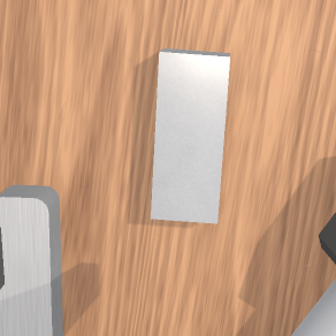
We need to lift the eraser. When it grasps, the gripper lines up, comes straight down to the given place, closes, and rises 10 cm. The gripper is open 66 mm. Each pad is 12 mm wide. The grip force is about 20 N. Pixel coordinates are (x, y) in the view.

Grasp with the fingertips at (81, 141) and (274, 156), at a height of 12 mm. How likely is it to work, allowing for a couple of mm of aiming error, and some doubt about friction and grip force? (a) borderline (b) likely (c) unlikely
a
